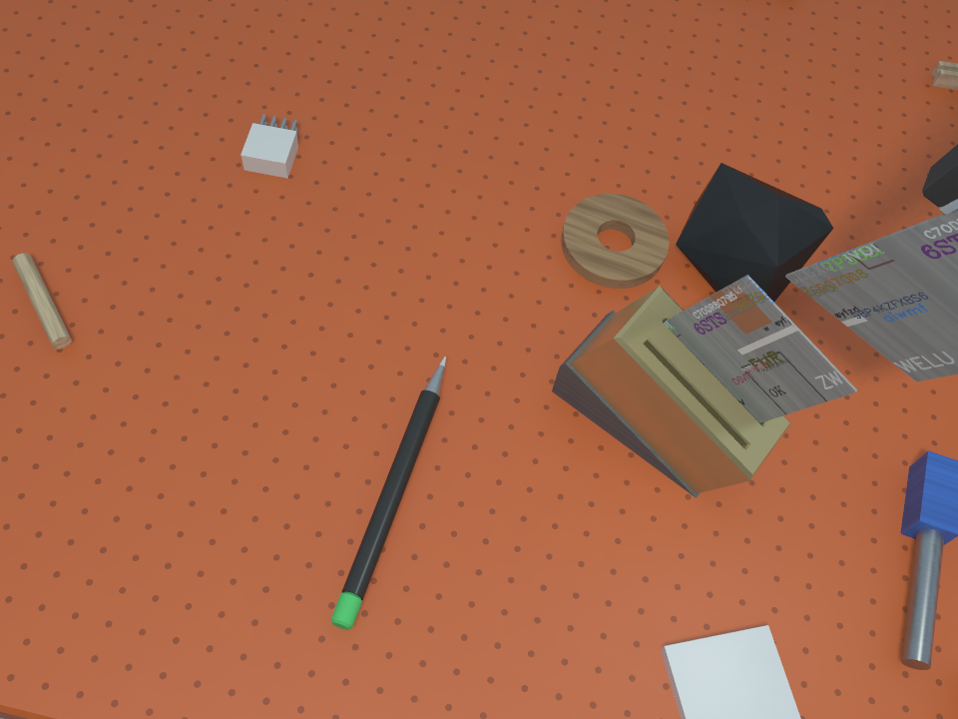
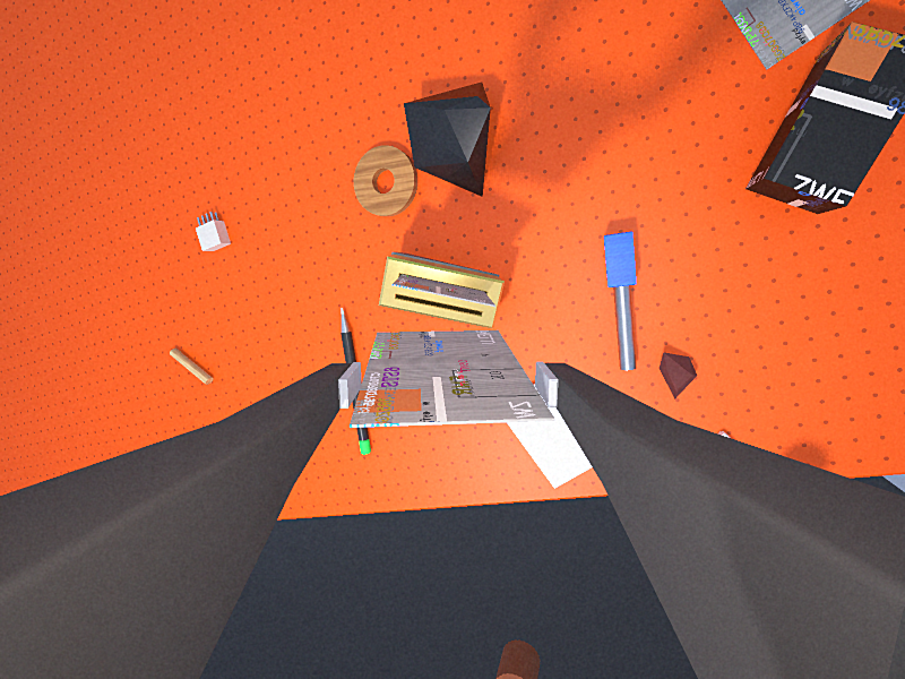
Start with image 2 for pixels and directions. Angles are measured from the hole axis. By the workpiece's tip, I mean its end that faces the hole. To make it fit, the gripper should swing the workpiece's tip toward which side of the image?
Right
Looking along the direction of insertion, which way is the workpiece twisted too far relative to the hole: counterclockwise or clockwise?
counterclockwise
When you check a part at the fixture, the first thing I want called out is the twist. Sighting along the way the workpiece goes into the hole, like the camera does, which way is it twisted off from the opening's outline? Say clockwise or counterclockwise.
counterclockwise
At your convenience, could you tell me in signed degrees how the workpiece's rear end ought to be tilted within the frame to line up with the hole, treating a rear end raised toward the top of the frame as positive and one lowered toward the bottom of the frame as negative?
+4°
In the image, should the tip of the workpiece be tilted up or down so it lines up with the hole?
down
